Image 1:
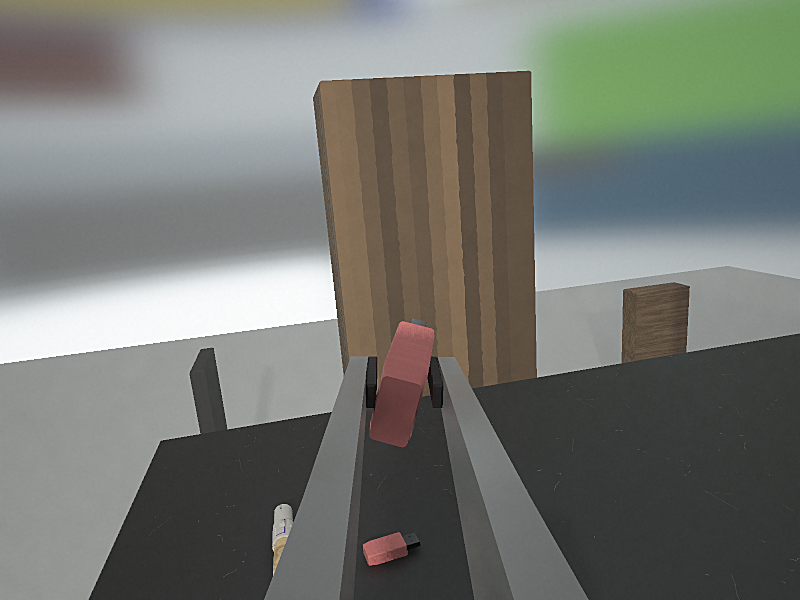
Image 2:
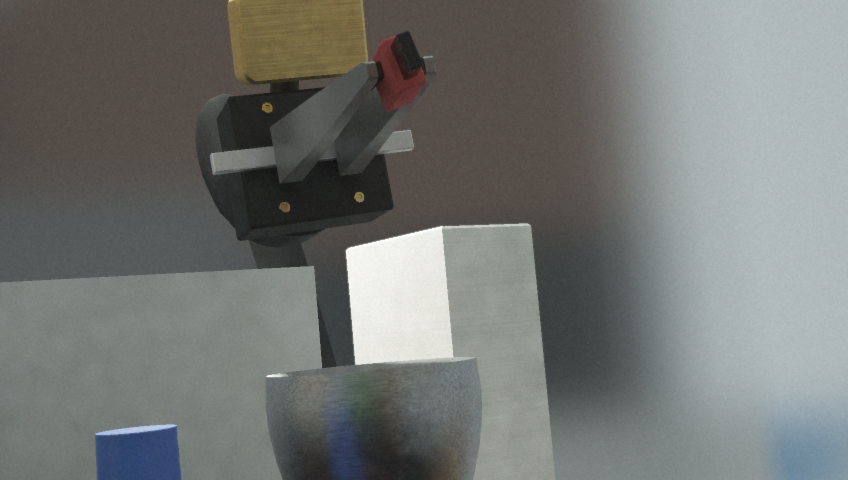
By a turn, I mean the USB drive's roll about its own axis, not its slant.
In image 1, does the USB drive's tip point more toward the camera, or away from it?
Away
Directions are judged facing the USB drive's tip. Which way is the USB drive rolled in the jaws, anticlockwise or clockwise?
Anticlockwise
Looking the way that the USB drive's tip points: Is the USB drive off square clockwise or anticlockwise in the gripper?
Clockwise
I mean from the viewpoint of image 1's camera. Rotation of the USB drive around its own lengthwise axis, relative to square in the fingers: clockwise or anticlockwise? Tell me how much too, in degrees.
Clockwise, 12.0°
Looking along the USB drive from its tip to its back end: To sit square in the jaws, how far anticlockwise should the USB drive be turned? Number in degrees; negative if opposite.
-12.0
